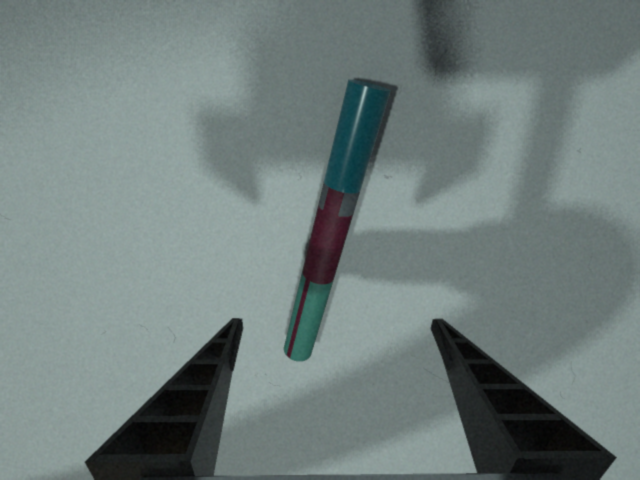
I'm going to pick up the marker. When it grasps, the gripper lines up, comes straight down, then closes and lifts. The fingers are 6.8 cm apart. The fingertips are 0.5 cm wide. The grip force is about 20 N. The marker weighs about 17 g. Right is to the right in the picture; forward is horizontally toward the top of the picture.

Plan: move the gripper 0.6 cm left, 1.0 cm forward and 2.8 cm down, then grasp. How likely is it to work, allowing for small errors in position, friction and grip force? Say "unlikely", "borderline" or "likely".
unlikely

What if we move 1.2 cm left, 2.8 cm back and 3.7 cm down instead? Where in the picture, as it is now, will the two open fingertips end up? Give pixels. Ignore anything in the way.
[236, 313] and [375, 313]

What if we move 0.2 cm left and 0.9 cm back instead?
[239, 340] and [422, 340]

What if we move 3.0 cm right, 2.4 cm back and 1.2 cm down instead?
[325, 344] and [484, 344]

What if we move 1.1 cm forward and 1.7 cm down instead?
[247, 271] and [423, 272]

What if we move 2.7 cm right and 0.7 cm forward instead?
[318, 307] and [510, 307]
